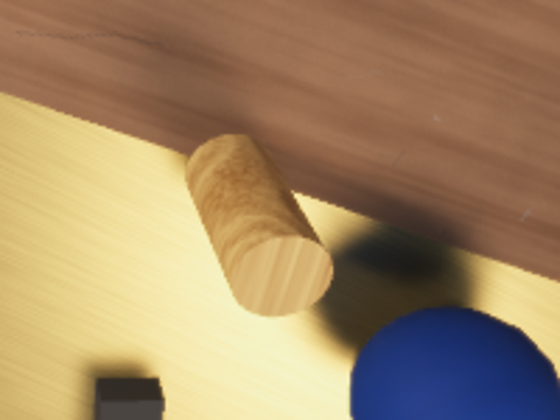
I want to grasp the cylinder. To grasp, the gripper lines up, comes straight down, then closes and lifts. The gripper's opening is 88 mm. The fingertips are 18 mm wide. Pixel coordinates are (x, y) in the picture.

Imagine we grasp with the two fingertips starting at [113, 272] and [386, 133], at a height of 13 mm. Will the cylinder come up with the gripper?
Yes
